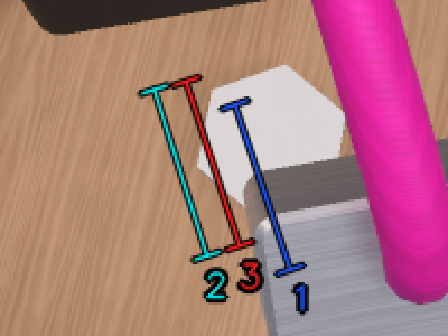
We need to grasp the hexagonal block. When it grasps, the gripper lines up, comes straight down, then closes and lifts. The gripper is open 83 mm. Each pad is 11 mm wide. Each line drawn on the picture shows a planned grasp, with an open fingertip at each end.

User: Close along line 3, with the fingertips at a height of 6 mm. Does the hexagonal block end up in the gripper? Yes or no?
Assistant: No
